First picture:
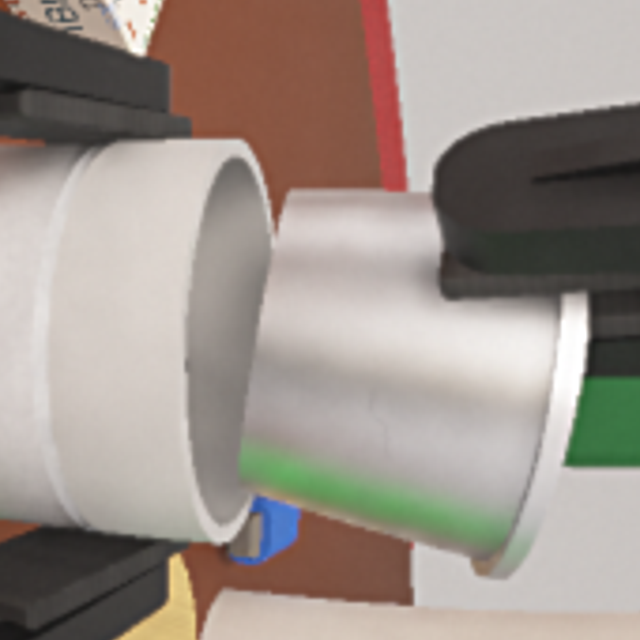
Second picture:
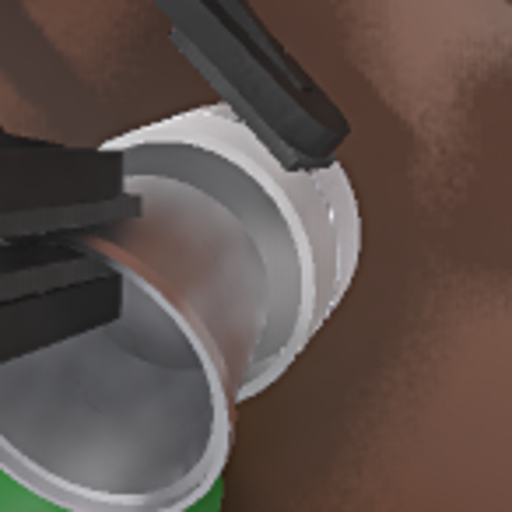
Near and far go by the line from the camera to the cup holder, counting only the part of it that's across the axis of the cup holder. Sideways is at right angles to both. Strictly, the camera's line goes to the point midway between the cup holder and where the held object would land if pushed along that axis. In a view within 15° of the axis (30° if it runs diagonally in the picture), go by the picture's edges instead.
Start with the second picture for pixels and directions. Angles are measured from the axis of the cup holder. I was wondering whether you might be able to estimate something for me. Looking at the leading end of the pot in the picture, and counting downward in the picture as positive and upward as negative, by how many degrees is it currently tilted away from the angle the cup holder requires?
-8°
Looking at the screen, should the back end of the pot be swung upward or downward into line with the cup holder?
upward
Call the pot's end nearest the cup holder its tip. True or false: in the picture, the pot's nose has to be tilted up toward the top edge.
False
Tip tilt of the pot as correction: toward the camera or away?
As correction, the tip should be tilted 7° away from the camera.
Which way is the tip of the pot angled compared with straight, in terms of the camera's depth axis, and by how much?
Toward the camera, 7°
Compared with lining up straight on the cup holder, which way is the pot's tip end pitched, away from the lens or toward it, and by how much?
Toward the lens, 7°
